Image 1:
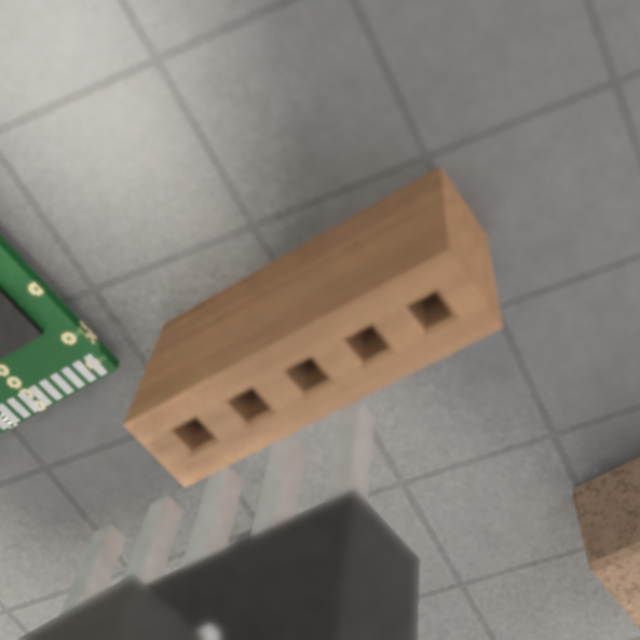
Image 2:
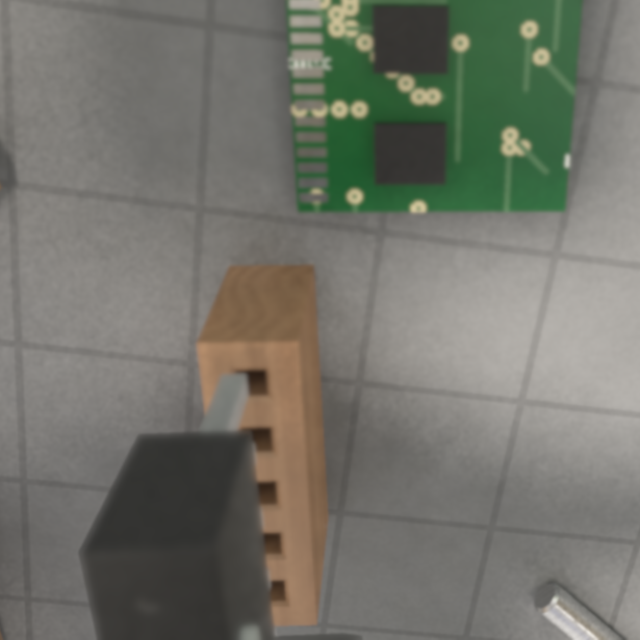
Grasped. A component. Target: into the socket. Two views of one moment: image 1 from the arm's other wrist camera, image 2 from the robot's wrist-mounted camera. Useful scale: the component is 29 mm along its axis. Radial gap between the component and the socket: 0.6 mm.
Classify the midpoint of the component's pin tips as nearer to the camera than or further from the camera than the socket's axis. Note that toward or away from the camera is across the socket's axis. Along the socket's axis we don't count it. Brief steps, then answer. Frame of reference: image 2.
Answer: Image 2: leading end at [251, 516], socket at [261, 495]
Image 1: leading end at [226, 477], socket at [306, 377]
Let g be the gap along the axis, d the offset away from image 2's camera, and s the offset to the right in image 2
s ≈ -0.7 mm
In image 2 it looks 2.3 mm out along the axis: 0.65 g + 0.76 d = 2.3
In image 1 it looks 10.8 mm out along the axis: 0.62 g - 0.36 d - 0.7 s = 10.8
Solving: g = 12.3 mm, d = -7.5 mm
Final answer: nearer
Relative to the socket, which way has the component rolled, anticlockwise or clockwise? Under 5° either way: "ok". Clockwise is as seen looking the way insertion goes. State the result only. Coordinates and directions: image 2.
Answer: ok
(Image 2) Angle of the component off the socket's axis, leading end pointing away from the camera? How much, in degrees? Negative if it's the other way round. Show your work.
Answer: If it were straight, the component would be seen about 42° from end-on
It's seen about 39° from end-on
Its tail end leans 42 - 39 = 3° nearer to the camera, so its leading end points further from the camera
Final answer: 3
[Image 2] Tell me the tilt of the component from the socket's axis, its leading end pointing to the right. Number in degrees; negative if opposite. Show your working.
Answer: Leading end at [251, 516]
10 mm back along its center line: [233, 585]
If it were straight, that would be at [234, 589]
The difference has a component of 1.6 px to the left
At about 10.6 px/mm, that's 1.6 / 10.6 = 0.2 mm
Its tail end leans asin(0.2 / 10) = 1° that way, so its leading end points to the right
Final answer: 1
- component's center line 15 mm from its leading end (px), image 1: [189, 608]
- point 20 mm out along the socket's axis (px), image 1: [286, 514]
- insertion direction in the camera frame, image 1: [0.01, -0.47, 0.88]
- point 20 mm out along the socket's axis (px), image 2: [232, 628]
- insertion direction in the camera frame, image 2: [-0.03, -0.40, 0.92]
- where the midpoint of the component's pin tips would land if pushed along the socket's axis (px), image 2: [267, 445]
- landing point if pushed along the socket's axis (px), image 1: [245, 398]
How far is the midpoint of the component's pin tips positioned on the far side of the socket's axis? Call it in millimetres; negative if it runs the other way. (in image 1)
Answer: 4.4
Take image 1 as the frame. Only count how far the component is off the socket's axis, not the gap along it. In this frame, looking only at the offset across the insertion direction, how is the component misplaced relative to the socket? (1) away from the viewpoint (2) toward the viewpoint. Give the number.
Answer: 1
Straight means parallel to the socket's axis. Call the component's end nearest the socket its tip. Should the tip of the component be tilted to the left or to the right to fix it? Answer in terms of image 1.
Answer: The tip should be tilted to the left.
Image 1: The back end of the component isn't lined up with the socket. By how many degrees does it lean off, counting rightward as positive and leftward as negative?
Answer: -2°
